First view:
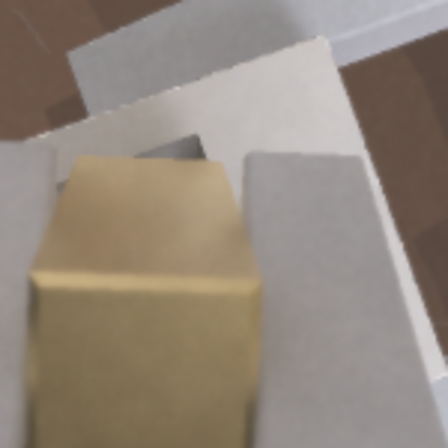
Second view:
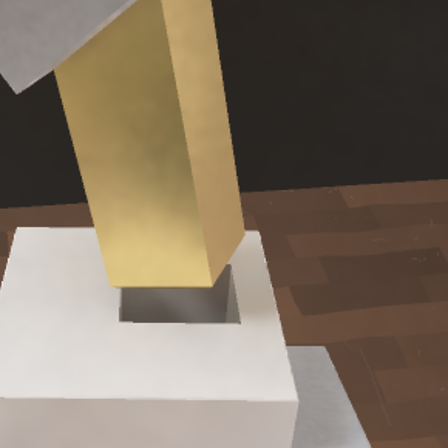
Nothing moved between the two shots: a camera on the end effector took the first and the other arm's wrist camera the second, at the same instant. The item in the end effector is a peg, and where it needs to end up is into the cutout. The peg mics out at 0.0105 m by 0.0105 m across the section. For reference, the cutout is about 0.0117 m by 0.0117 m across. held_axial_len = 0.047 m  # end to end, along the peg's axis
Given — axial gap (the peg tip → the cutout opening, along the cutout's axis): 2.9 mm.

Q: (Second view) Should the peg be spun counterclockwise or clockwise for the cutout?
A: Counterclockwise

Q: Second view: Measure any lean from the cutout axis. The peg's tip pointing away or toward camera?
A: toward

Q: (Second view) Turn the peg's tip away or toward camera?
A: away

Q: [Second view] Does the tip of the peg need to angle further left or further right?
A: Further left

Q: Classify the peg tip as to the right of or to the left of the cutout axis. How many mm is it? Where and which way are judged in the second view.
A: Right, 0.1 mm
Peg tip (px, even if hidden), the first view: [147, 228]
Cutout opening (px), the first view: [151, 231]
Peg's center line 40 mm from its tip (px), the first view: [143, 357]
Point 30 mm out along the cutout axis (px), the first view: [138, 194]
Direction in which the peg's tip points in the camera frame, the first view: [-0.03, -0.20, 0.98]
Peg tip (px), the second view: [179, 265]
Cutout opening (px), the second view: [178, 291]
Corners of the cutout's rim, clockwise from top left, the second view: [121, 262], [231, 264], [241, 324], [118, 322]
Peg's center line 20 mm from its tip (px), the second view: [137, 51]
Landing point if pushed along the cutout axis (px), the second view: [178, 290]
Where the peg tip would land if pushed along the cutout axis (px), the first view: [148, 230]

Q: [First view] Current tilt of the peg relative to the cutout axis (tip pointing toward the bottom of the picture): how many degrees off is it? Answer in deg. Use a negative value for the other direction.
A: -13

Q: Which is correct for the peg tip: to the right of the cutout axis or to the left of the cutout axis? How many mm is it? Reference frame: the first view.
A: Left, 0.2 mm
